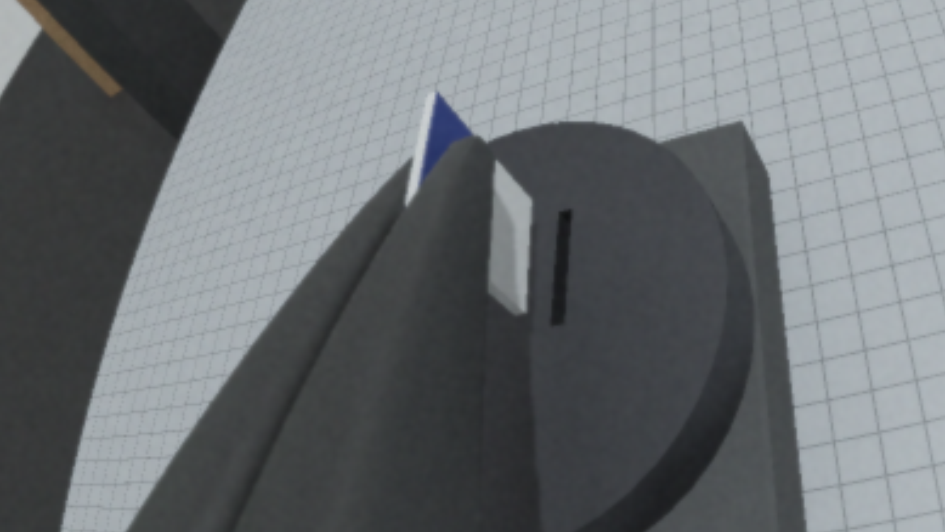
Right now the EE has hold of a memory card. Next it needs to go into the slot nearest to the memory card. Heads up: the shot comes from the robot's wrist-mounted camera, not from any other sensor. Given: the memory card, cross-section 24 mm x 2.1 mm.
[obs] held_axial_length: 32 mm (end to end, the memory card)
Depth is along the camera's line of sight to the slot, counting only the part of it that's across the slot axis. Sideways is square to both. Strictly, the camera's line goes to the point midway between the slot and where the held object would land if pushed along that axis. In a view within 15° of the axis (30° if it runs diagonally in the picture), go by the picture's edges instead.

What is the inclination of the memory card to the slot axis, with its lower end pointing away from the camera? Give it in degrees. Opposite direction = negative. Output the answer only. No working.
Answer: 0
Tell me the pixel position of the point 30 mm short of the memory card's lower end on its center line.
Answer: [427, 156]
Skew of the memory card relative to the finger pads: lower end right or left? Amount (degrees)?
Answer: 0°
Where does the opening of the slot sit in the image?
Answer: [561, 265]
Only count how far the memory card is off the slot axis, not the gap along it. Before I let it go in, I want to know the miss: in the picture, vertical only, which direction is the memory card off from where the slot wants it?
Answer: Down
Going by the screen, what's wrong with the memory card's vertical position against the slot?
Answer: It's low
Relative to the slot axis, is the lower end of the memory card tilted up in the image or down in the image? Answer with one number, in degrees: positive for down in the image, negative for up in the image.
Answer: 0
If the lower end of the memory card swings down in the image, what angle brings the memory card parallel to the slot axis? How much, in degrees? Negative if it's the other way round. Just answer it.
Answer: 0
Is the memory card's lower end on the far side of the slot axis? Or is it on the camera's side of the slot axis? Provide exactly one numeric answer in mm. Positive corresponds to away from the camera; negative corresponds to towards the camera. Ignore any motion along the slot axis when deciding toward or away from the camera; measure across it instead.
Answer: 1.7
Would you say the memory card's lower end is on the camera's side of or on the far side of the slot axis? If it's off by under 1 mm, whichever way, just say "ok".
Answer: far side
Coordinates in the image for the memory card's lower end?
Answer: [524, 255]
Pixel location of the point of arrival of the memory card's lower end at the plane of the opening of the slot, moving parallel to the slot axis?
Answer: [542, 274]
